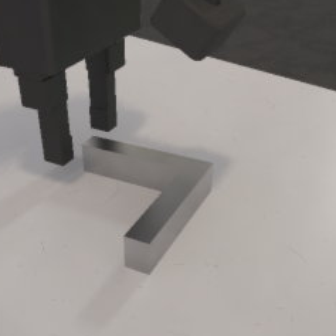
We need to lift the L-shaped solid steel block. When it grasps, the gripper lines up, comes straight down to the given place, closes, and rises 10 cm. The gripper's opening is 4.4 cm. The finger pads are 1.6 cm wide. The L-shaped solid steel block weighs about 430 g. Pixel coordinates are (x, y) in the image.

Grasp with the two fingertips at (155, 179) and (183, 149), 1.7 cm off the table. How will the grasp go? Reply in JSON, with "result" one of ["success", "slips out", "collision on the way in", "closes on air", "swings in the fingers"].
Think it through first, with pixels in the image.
Way in: clear.
The fingers overlap it by 0.4 cm from their tips.
Width at the pads: 1.4 cm
Once gripped, the pads press on it head-on.
Weight: about 430 g
Center of mass: (154, 188), 2.2 cm horizontally from the middle of where it's gripped
The pads can hold that.
Answer: {"result": "success"}
